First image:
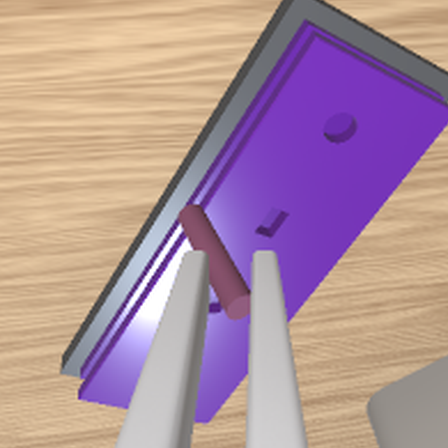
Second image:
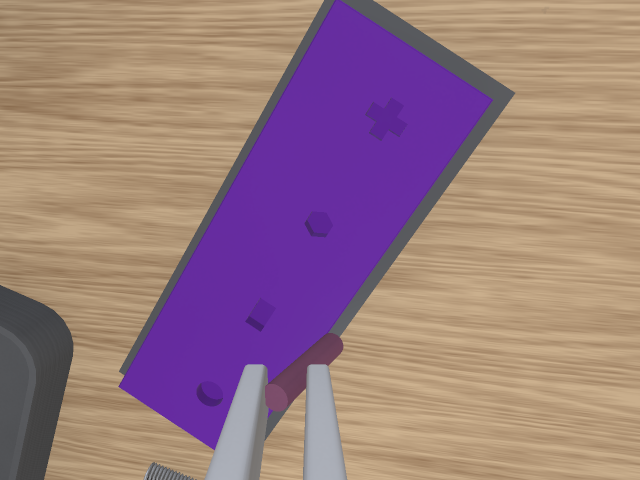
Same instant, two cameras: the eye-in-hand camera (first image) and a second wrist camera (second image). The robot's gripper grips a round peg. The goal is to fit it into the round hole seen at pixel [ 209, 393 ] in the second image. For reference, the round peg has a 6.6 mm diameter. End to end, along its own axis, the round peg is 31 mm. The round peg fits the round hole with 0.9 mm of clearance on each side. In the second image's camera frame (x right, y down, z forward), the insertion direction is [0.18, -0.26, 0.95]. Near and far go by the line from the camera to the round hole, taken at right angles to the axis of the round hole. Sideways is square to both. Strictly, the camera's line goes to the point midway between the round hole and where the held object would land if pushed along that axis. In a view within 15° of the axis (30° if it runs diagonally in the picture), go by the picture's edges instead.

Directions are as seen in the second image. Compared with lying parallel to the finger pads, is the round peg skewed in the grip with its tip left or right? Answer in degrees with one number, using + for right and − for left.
+26
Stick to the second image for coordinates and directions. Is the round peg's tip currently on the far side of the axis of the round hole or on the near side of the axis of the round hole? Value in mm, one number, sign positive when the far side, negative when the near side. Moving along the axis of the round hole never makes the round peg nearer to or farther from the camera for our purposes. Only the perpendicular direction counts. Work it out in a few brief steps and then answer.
The second image: tip at (332, 344), round hole at (209, 393)
The first image: tip at (190, 214), round hole at (340, 128)
Let g be the gap along the axis, d the offset away from the second image's camera, and s the offset to the right in the second image
s ≈ 23.8 mm
In the second image it looks -28.7 mm out along the axis: 0.62 g + 0.78 d - 0.09 s = -28.7
In the first image it looks 0.8 mm out along the axis: 0.59 g - 0.46 d - 0.67 s = 0.8
Solving: g = 1.1 mm, d = -35.0 mm
Answer: -35.0
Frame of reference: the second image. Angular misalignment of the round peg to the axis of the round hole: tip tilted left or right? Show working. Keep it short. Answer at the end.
Tip at (332, 344)
30 mm back along its center line: (277, 395)
If it were straight, that would be at (310, 405)
The difference has a component of 33.6 px left
At about 4.51 px/mm, that's 33.6 / 4.51 = 7.5 mm
Its back end leans asin(7.5 / 30) = 14° that way, so its tip points right
Answer: right
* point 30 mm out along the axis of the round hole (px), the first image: (384, 206)
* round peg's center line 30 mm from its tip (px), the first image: (239, 303)
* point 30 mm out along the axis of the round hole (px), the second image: (163, 460)
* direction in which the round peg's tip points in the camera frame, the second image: [0.43, -0.21, 0.88]
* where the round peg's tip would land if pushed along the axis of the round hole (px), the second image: (332, 342)
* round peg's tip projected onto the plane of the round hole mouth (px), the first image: (190, 212)
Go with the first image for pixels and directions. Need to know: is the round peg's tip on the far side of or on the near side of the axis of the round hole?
far side
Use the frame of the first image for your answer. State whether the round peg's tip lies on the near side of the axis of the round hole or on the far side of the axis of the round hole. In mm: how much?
far side, 10.7 mm
